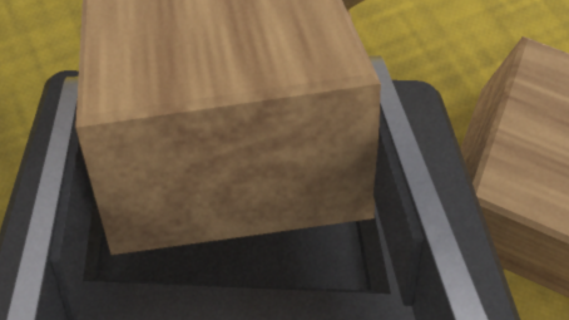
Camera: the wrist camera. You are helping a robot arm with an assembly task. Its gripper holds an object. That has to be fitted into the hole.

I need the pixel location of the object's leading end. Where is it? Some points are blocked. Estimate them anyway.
(226, 151)
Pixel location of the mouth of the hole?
(231, 175)
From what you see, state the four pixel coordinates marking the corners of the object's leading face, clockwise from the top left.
(116, 98), (312, 70), (365, 218), (119, 252)
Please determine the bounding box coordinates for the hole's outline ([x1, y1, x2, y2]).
[93, 94, 374, 281]
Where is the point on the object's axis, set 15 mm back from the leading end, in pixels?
(217, 76)
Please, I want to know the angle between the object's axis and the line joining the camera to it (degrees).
47
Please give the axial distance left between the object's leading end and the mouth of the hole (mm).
4.5
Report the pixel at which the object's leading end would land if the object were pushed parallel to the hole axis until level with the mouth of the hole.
(225, 171)
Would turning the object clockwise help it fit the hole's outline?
Yes.
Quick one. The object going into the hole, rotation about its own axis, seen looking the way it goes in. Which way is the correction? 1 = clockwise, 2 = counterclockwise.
1
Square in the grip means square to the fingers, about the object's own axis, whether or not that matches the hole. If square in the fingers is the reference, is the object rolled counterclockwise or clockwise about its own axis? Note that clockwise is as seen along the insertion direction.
Counterclockwise
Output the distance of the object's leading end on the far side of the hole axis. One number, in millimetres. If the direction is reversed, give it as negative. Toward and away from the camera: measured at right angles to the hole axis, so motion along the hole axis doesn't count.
+0.7
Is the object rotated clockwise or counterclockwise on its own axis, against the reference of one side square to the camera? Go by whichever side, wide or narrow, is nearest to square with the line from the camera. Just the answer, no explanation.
Counterclockwise
